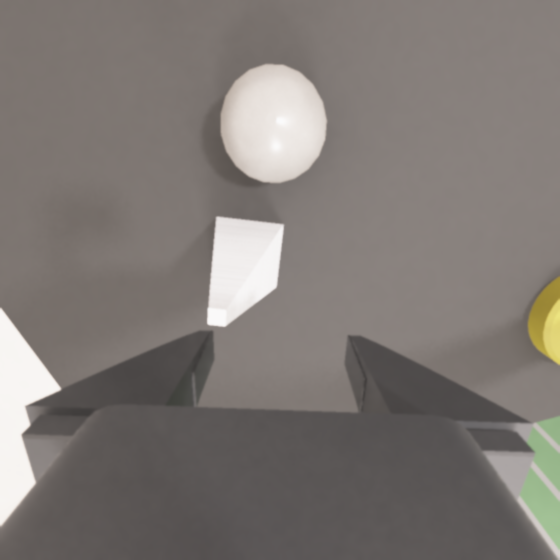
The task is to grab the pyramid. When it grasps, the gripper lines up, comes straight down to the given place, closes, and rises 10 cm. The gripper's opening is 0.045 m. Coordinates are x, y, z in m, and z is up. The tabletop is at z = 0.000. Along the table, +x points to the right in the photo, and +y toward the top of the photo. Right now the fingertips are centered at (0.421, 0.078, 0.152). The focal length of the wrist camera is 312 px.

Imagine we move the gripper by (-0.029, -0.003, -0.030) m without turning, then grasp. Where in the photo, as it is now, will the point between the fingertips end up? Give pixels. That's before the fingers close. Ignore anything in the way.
(215, 315)

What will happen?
The fingers miss it, and close on air.

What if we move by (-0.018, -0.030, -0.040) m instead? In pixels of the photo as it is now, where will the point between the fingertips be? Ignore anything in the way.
(245, 357)

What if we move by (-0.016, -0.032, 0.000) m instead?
(237, 421)
